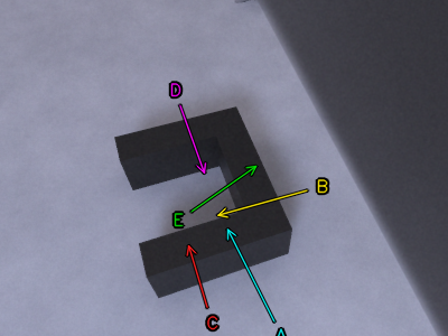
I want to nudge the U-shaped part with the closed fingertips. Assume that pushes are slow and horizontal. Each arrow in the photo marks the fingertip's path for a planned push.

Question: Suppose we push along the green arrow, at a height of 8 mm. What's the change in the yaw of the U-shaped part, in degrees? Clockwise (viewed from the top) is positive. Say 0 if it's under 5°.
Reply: 0

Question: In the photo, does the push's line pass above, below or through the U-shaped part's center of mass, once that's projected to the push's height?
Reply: Through it

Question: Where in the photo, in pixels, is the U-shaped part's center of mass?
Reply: (212, 191)

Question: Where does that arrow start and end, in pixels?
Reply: From (191, 211) to (256, 166)
